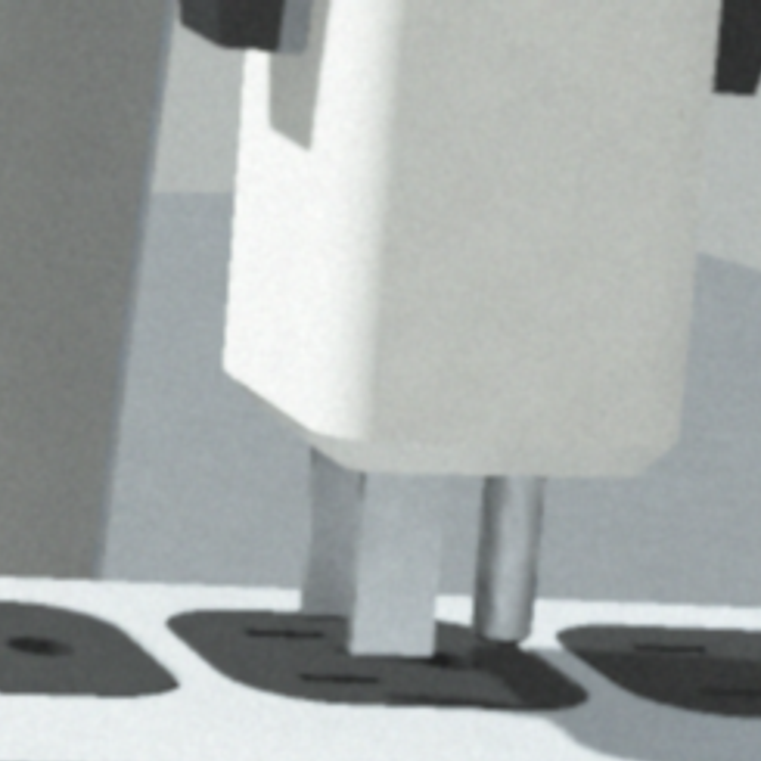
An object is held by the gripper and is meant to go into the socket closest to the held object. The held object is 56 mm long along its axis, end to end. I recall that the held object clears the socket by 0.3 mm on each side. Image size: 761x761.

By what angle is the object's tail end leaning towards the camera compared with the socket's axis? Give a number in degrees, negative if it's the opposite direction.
-1

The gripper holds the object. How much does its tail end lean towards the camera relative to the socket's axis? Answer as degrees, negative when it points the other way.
-1

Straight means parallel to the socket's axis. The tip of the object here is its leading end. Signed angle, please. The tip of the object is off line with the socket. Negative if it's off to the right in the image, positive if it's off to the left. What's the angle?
-3°

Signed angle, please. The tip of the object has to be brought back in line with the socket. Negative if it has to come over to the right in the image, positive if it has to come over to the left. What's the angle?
3°
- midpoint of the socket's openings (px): (376, 658)
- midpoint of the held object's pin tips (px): (428, 638)
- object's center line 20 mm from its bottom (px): (449, 379)
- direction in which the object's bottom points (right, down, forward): [-0.08, 0.96, 0.27]
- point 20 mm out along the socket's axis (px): (410, 405)
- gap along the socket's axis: 3 mm
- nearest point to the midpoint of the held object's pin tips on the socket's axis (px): (380, 623)
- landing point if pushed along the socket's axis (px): (423, 673)
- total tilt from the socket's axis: 3°
